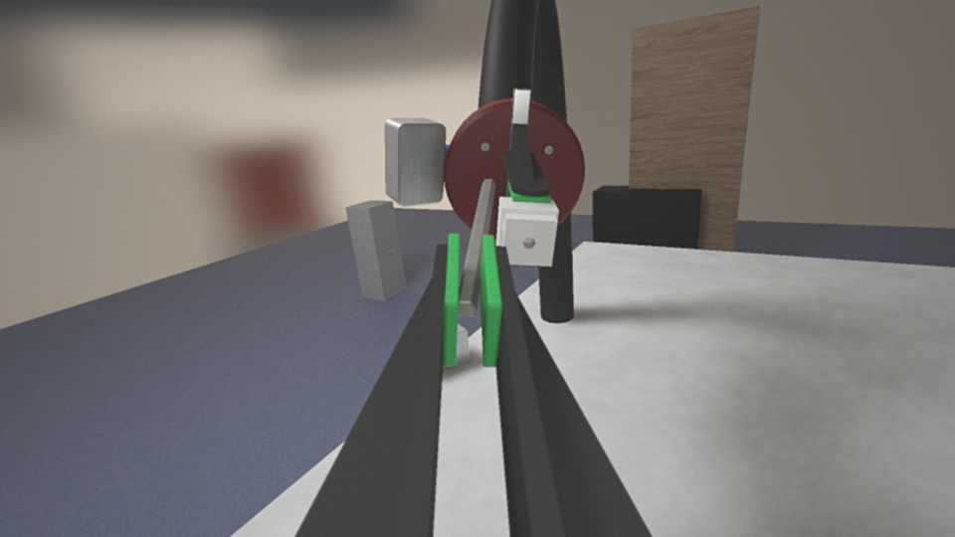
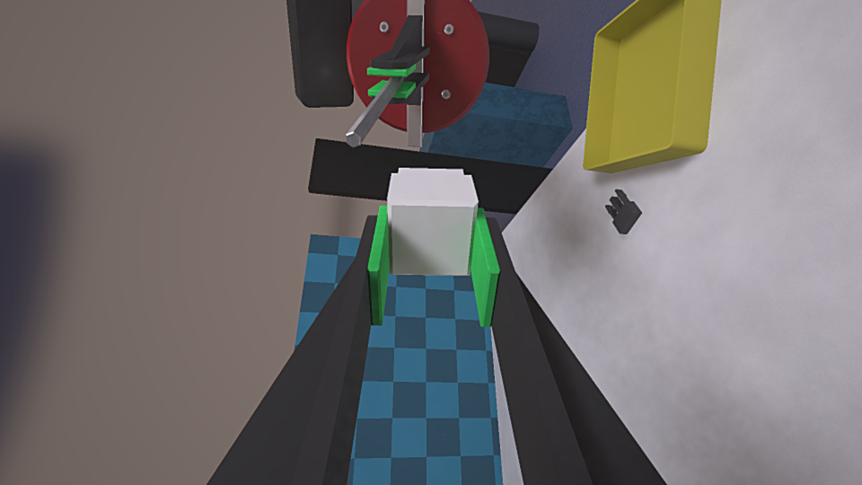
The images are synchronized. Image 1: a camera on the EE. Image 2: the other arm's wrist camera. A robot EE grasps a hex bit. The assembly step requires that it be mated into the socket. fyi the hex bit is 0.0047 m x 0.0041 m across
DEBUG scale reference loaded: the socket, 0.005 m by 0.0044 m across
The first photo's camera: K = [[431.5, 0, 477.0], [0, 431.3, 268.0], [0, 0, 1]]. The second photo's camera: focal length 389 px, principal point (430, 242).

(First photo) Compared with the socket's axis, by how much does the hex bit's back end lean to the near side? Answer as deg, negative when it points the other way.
-6.3

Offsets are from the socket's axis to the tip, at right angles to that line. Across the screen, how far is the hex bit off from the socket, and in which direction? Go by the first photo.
10 mm to the left

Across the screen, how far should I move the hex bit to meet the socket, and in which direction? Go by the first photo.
10 mm to the right

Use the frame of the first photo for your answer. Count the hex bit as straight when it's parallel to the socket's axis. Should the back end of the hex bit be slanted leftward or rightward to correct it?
It should be slanted rightward.

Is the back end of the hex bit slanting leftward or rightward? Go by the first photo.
It slants leftward.

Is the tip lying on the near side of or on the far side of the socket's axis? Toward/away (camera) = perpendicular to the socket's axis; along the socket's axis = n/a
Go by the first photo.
near side

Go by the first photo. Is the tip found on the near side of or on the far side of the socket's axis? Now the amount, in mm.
near side, 25 mm

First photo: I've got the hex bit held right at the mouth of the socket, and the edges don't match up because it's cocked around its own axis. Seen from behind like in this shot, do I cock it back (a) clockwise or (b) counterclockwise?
a

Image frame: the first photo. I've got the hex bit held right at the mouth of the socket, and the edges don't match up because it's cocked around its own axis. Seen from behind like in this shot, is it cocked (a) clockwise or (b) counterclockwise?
b
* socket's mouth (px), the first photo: (529, 243)
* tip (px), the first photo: (488, 184)
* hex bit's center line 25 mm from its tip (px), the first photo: (483, 215)
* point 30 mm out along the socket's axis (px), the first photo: (538, 279)
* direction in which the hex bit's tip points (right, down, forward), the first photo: [0.09, -0.54, 0.84]
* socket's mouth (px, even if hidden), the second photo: (429, 198)
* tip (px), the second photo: (352, 140)
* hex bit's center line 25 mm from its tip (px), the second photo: (374, 110)
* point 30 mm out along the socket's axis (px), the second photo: (428, 161)
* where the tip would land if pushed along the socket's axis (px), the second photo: (351, 142)
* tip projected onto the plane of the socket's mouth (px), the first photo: (488, 182)

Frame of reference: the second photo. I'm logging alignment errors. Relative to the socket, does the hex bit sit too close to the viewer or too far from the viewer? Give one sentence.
It sits too close to the viewer.

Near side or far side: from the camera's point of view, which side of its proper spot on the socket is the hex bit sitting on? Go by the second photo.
Near side

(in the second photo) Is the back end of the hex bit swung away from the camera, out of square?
No

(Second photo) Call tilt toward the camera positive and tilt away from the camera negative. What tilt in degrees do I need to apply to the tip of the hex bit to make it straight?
+5.6°
